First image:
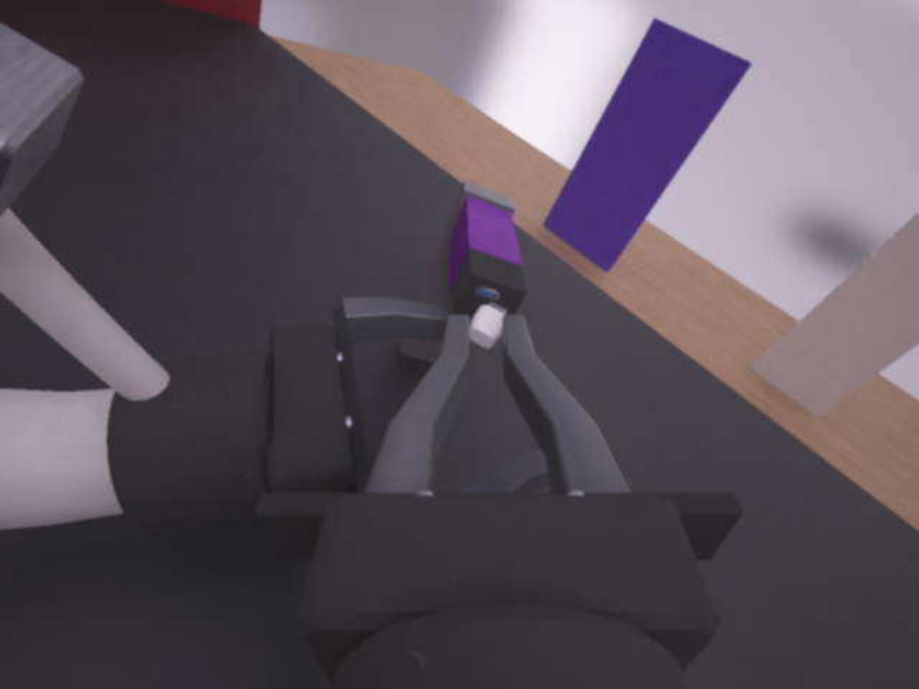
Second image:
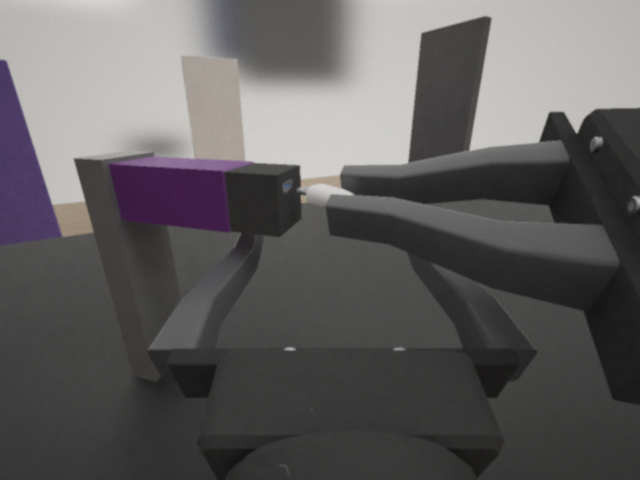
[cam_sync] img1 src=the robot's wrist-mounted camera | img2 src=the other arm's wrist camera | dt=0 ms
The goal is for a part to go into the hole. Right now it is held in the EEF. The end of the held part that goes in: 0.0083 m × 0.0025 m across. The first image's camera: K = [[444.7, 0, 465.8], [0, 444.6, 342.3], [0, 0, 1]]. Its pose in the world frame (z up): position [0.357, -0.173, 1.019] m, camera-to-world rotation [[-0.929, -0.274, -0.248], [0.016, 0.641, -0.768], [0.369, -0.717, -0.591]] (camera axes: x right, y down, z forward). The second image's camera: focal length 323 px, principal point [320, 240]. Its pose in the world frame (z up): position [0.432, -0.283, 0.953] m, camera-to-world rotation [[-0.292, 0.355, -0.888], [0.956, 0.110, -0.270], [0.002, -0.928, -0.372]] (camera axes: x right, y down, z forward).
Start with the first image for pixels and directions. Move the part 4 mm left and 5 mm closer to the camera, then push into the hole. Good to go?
Not yet. Tilt the part's tail end 20° right and 6° farther from the camera, pivoting on its tip. Then make that move, and push it straight in.
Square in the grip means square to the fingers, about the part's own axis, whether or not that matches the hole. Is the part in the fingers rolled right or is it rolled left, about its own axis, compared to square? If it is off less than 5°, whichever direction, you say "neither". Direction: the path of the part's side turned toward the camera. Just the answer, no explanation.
Right
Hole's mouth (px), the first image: [487, 293]
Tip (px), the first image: [497, 307]
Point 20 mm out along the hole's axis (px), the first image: [489, 321]
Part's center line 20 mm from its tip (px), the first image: [483, 332]
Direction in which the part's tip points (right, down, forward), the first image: [0.33, -0.56, 0.76]
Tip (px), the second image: [302, 189]
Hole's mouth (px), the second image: [287, 186]
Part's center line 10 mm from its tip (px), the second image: [320, 194]
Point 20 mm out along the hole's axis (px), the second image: [333, 189]
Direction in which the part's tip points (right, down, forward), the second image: [-0.80, -0.30, 0.53]
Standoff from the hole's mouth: 4 mm
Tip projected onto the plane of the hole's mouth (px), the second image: [292, 189]
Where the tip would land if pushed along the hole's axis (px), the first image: [497, 301]
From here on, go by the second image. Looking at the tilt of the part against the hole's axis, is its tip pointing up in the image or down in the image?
Up
